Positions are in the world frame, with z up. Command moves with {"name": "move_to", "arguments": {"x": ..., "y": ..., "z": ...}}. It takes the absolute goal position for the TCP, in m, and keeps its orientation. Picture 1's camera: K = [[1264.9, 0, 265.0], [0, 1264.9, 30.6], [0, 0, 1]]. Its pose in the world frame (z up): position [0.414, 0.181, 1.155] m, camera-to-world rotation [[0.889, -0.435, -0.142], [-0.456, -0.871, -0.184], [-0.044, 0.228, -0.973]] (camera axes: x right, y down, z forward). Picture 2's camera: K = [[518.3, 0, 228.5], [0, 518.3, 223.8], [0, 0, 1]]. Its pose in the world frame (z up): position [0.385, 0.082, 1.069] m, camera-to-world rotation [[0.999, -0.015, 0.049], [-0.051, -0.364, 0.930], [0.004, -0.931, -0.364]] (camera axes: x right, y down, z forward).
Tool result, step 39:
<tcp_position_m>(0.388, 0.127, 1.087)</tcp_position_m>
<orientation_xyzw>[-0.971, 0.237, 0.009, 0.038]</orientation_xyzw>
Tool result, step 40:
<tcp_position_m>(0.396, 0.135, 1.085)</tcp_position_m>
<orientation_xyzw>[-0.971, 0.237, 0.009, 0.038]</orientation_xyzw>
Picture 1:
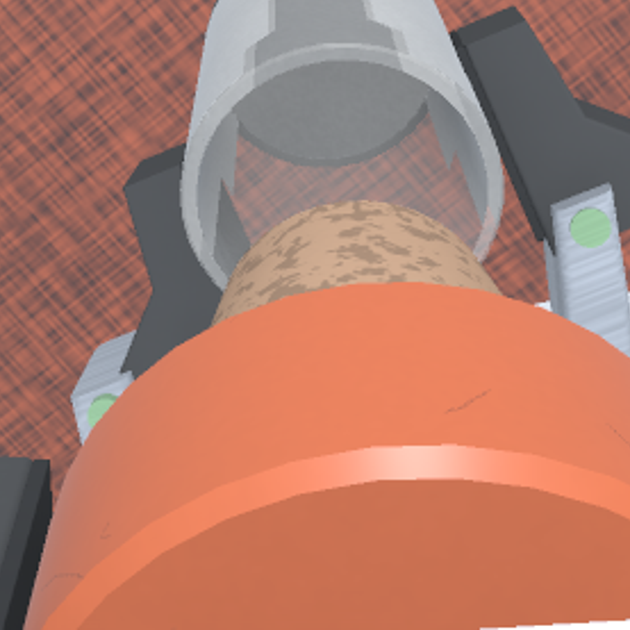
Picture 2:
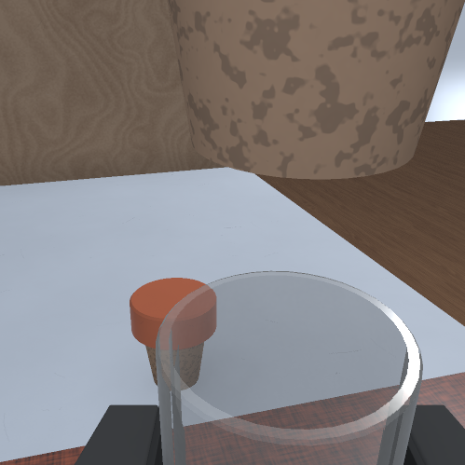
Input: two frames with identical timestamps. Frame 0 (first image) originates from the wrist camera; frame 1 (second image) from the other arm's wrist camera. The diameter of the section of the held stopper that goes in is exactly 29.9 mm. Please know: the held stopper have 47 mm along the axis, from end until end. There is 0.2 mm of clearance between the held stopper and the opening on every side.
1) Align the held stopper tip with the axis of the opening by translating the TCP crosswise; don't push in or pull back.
{"name": "move_to", "arguments": {"x": 0.396, "y": 0.135, "z": 1.085}}
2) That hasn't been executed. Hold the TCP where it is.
{"name": "move_to", "arguments": {"x": 0.396, "y": 0.135, "z": 1.085}}
